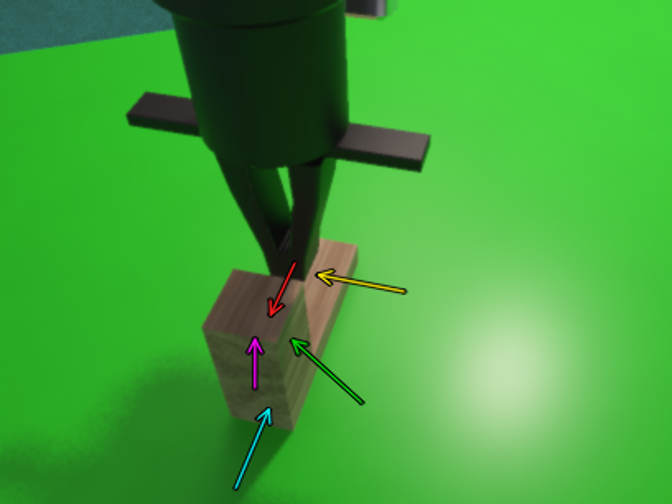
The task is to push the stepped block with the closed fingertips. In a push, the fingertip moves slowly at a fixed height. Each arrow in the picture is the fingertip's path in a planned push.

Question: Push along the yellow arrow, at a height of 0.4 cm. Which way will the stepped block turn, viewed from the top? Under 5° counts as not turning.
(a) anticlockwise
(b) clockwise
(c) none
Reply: a
